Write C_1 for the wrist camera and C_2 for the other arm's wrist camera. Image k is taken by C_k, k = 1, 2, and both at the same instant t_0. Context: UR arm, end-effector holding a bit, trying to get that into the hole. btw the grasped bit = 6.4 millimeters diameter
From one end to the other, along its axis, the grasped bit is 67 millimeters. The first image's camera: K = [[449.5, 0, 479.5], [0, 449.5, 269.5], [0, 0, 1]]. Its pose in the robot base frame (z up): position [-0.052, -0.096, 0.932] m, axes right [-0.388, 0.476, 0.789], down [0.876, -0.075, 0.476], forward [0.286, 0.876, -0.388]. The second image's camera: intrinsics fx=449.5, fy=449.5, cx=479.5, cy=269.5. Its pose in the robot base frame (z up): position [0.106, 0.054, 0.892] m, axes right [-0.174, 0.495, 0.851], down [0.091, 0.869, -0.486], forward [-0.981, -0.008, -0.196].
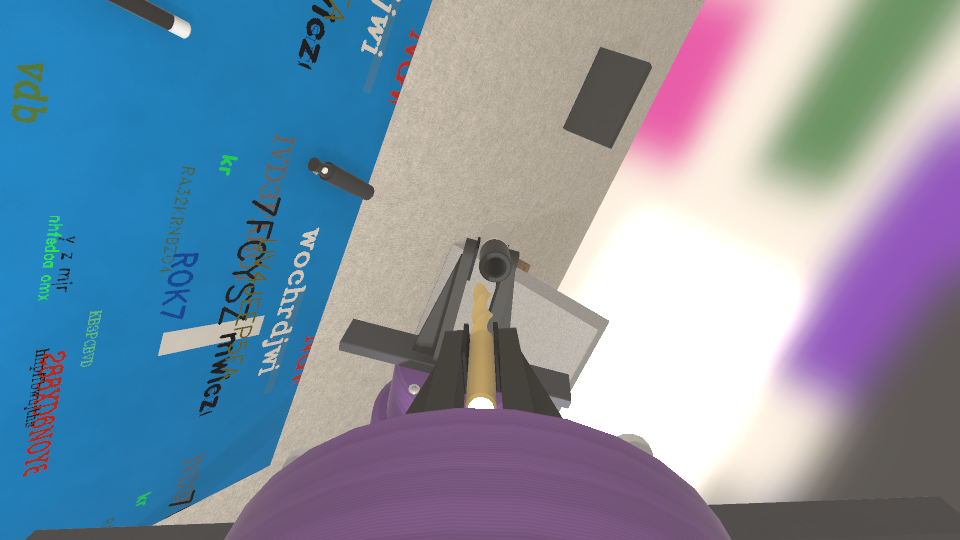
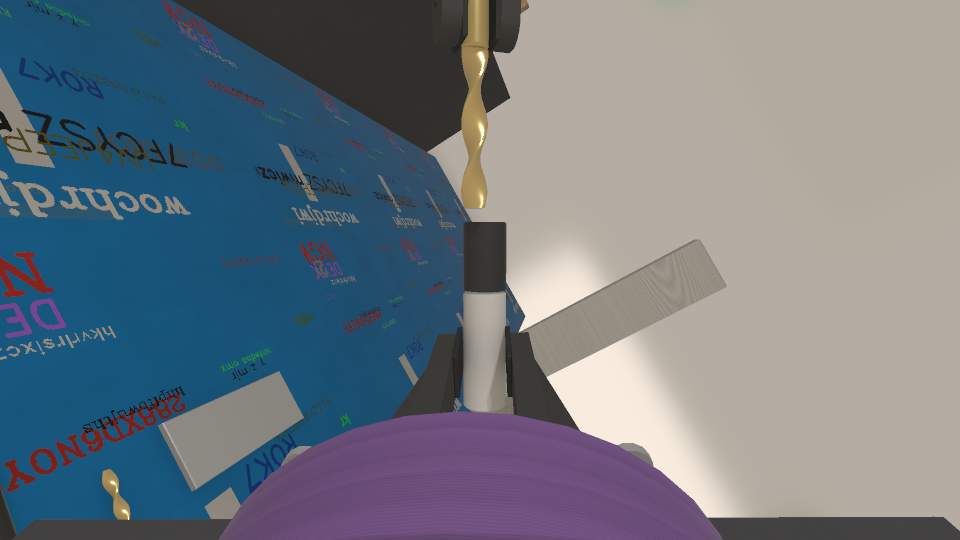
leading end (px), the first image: (482,289)
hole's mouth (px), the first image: (495,267)
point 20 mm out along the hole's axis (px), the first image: (496,287)
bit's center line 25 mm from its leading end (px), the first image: (482,320)
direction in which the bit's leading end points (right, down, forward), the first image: [0.01, -0.32, 0.95]
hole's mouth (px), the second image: (484,222)
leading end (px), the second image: (474,208)
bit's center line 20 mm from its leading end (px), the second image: (474,123)
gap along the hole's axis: 3.3 mm
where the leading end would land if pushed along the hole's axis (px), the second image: (474,221)
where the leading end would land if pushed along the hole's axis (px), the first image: (482,286)

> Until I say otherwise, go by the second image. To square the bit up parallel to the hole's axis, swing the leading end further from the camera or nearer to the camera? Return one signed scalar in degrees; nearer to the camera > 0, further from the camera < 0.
1

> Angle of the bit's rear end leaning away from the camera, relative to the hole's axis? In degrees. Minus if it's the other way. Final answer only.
-1

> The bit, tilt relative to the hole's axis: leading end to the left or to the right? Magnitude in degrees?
0°

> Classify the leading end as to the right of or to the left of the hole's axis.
left

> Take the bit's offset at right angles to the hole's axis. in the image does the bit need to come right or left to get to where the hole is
right

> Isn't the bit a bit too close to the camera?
Yes

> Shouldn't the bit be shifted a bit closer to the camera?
No

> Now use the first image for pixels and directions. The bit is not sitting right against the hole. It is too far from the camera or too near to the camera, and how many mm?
Too far from the camera, by 7.1 mm.
